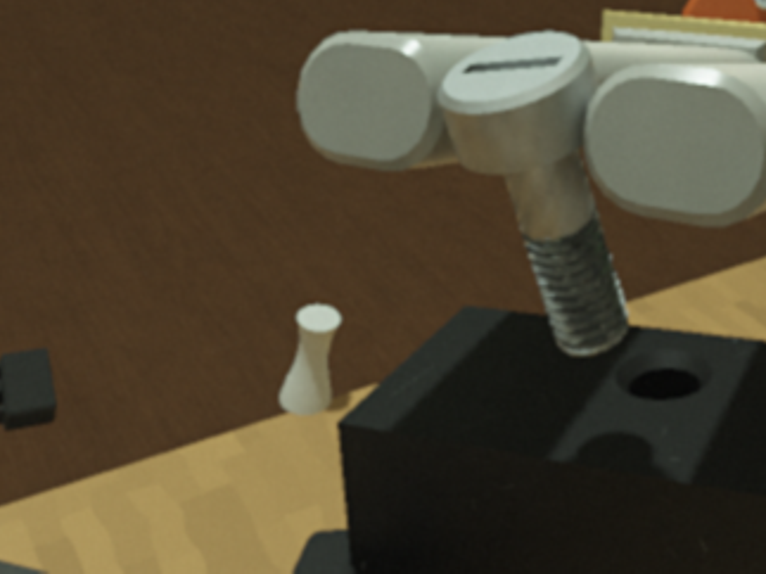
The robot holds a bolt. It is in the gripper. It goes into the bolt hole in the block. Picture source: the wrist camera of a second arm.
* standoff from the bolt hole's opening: 9.0 mm

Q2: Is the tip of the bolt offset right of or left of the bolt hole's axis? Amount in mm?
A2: 5.4 mm left
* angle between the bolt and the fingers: 118 deg
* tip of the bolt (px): (593, 330)
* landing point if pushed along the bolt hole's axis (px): (602, 444)
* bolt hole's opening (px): (663, 374)
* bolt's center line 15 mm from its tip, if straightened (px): (576, 138)

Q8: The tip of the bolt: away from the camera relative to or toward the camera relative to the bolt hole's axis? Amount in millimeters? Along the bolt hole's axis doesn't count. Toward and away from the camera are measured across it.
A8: 9.8 mm toward

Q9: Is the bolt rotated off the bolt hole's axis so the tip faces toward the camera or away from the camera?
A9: away

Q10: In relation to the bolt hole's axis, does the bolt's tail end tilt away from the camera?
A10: no

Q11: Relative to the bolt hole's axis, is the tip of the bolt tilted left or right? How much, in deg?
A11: 10 deg right

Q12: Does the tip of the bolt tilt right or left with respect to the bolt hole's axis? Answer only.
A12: right
